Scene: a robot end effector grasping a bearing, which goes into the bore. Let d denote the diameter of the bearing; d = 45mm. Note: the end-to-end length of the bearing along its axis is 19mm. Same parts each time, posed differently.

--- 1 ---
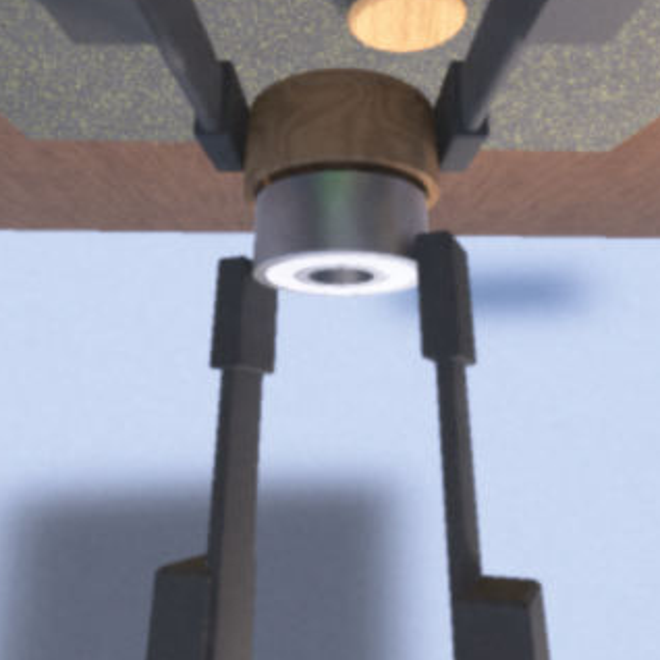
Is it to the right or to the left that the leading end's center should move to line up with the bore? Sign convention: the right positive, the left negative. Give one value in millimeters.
0
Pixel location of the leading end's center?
(341, 205)
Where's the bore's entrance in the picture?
(341, 197)

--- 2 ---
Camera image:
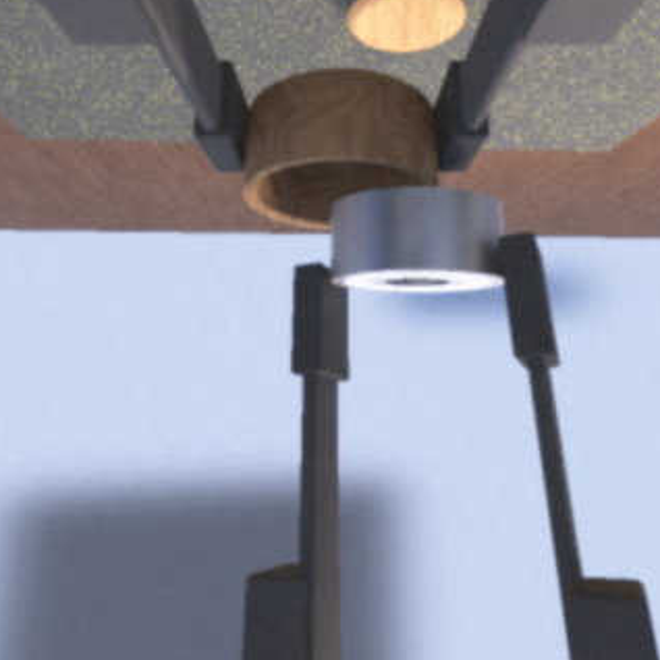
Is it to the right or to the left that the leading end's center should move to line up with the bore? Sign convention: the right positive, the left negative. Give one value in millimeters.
-20
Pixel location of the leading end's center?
(415, 209)
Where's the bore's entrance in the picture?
(341, 197)

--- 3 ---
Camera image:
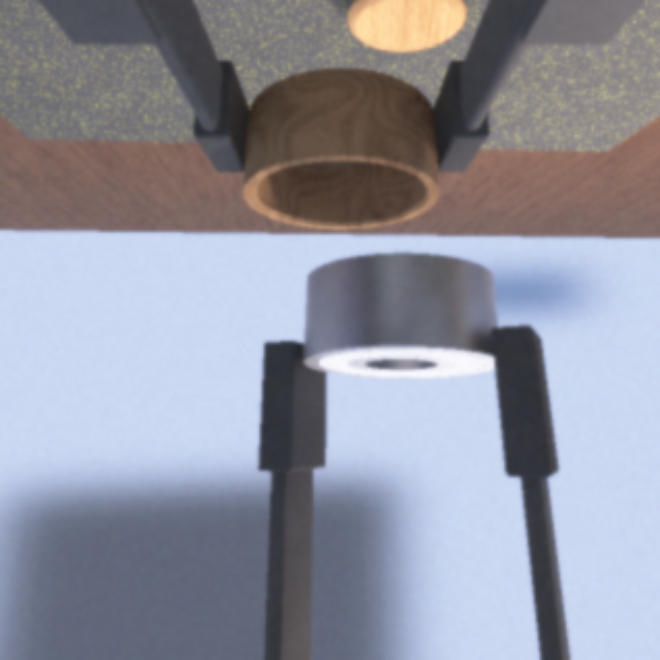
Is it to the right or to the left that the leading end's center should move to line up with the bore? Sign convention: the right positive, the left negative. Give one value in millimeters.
-14
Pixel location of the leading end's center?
(399, 282)
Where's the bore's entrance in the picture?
(341, 197)

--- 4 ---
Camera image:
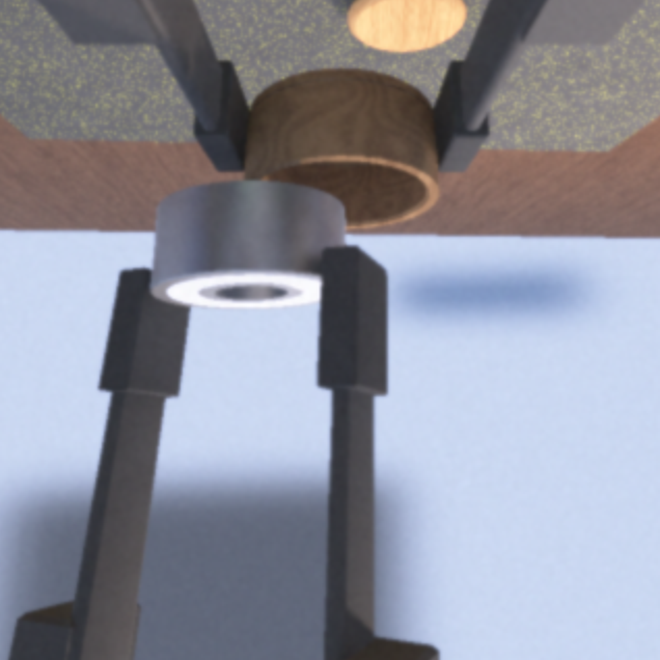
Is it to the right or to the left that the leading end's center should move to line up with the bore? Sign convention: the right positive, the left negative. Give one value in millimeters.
22
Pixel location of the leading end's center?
(252, 214)
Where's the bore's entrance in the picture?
(341, 197)

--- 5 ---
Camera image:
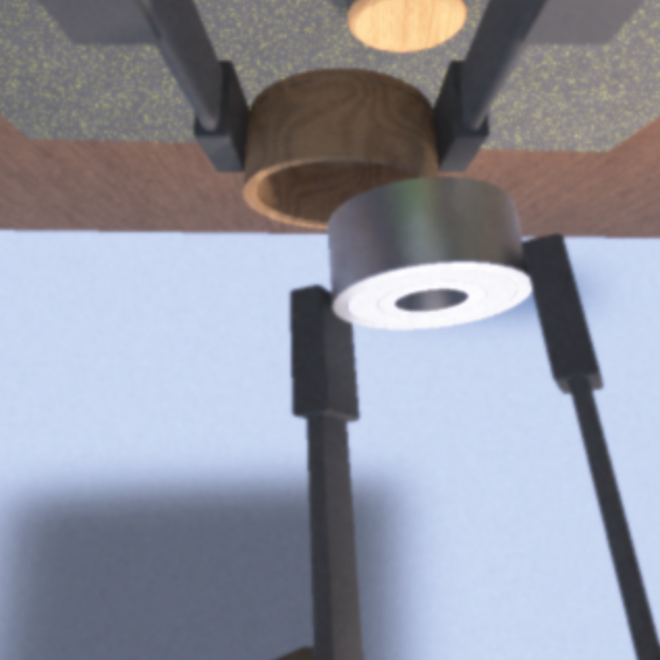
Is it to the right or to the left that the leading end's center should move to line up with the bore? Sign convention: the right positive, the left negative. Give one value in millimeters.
-20
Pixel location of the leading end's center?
(420, 223)
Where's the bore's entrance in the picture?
(341, 197)

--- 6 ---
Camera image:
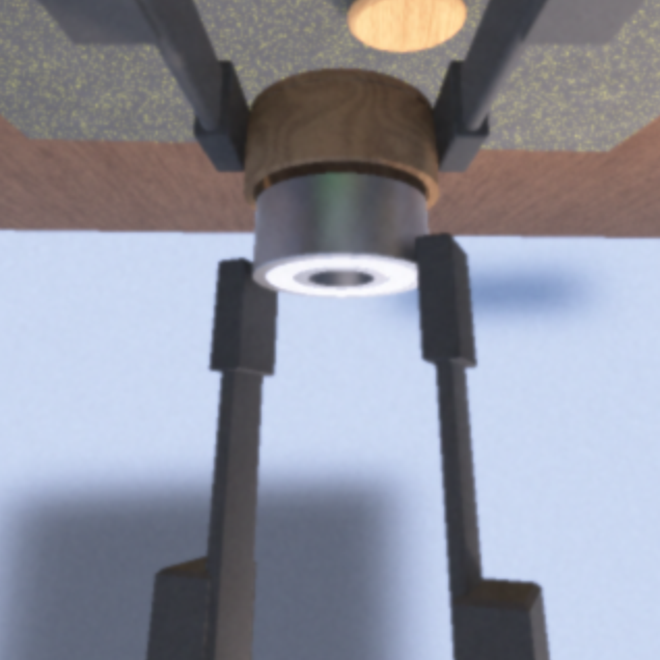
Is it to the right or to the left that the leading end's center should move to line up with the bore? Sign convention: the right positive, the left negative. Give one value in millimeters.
0
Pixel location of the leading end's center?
(341, 207)
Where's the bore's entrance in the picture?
(341, 197)

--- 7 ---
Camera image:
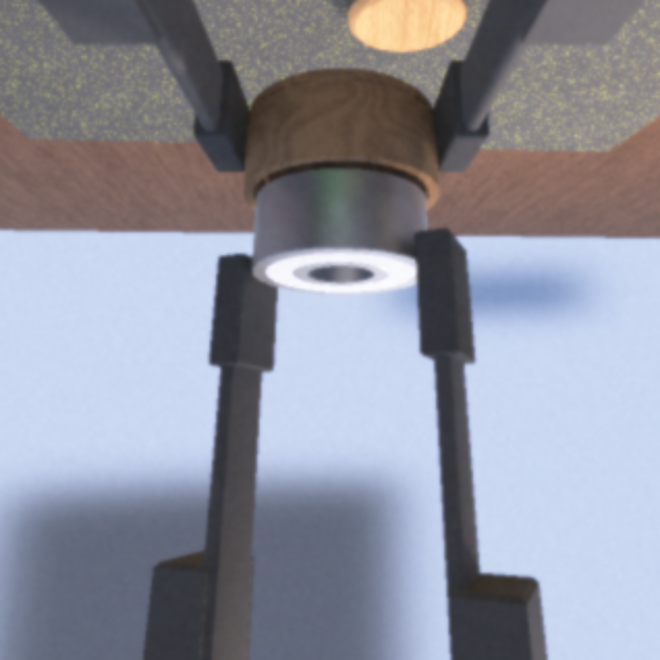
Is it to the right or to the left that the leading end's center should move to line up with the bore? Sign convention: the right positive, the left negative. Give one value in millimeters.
0
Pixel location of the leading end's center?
(341, 203)
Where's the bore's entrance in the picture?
(341, 197)

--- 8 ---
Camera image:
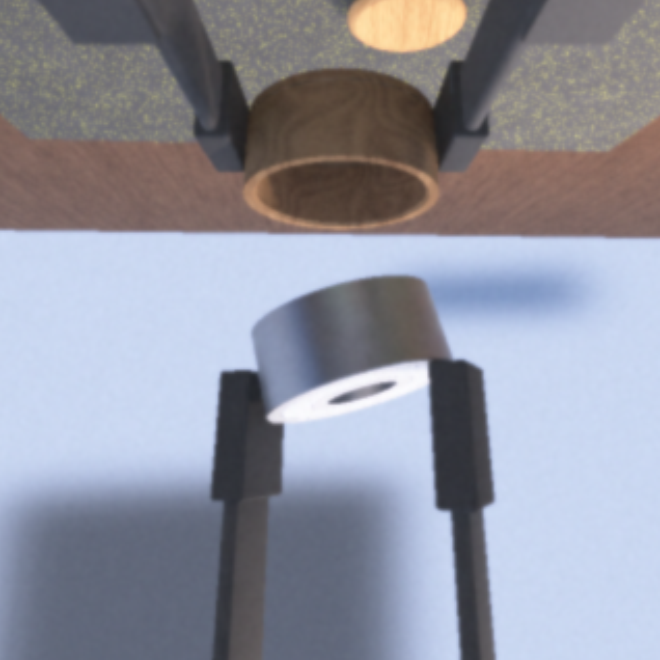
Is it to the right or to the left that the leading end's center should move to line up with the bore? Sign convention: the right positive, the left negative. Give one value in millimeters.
0
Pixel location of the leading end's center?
(341, 313)
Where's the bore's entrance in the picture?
(341, 197)
